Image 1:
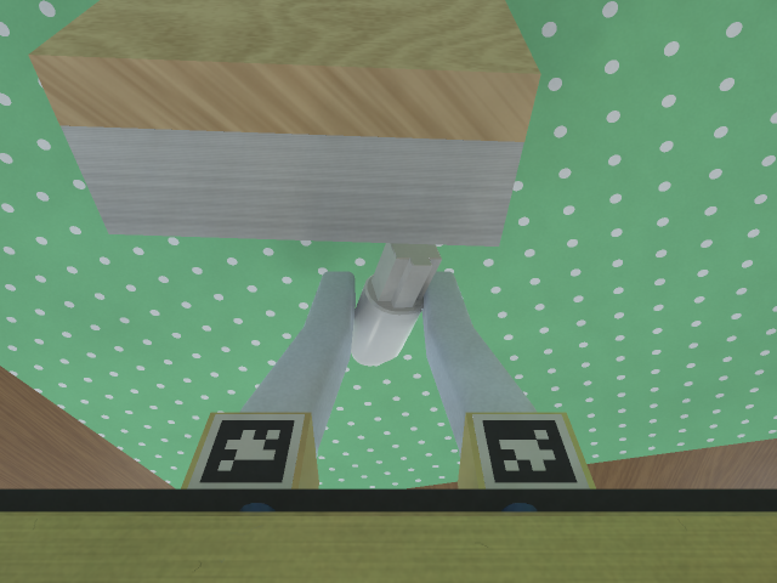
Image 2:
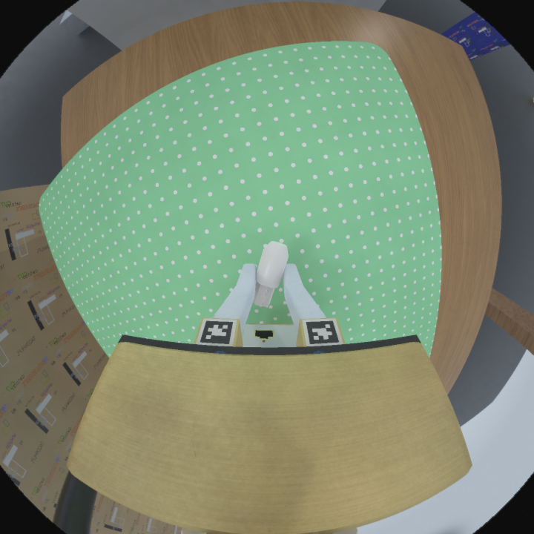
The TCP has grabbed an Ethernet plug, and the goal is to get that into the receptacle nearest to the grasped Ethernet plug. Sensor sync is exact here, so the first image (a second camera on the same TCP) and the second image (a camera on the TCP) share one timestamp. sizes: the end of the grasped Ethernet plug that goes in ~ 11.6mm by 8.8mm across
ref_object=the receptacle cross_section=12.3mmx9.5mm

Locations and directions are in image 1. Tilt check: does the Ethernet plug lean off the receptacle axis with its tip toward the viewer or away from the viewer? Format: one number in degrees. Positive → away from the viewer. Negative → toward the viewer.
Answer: 0

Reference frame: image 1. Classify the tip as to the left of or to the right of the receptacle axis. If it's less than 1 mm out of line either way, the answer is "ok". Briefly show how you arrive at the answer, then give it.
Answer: Tip at (415, 247), receptacle at (408, 175)
Gap along the axis ≈ 22.2 mm
Pushed straight in, it lands at (423, 161)
Its miss has a component of 13.4 px to the right
Scale that way ≈ 5.15 px/mm
Offset = 13.4 / 5.15 = 2.6 mm
Final answer: right

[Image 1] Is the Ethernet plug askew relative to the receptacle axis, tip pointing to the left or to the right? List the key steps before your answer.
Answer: Tip at (415, 247)
30 mm back along its center line: (379, 327)
If it were straight, that would be at (407, 333)
The difference has a component of 28.2 px to the left
At about 3.71 px/mm, that's 28.2 / 3.71 = 7.6 mm
Its rear end leans asin(7.6 / 30) = 15° that way, so its tip points to the right
Final answer: right

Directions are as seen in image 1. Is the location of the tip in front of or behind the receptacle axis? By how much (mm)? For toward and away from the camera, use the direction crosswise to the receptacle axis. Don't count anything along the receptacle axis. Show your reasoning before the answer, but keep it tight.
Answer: Image 1: tip at (415, 247), receptacle at (408, 175)
Image 2: tip at (260, 302), receptacle at (264, 333)
Let g be the gap along the axis, d the offset away from image 1's camera, and s the offset to the right in image 1
s ≈ 2.6 mm
In image 1 it looks 16.1 mm out along the axis: 0.85 g - 0.53 d + 0.01 s = 16.1
In image 2 it looks 20.6 mm out along the axis: 0.79 g + 0.61 d - 0.05 s = 20.6
Solving: g = 22.2 mm, d = 5.3 mm
Final answer: 5.3 mm behind

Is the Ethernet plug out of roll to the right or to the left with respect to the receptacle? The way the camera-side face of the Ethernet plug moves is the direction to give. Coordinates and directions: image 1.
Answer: right
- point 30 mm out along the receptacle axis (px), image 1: (400, 287)
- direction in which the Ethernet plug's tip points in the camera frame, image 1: [0.28, -0.66, -0.70]
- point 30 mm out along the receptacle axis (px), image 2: (264, 295)
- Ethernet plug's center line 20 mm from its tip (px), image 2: (268, 275)
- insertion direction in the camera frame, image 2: [-0.03, 0.94, 0.35]
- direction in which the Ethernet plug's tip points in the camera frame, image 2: [-0.28, 0.91, 0.31]
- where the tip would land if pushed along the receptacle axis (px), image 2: (260, 329)

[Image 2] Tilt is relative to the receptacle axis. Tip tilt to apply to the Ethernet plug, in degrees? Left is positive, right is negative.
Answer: -15°

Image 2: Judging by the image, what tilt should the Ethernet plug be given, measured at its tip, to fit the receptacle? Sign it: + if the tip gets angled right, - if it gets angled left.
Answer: 15°
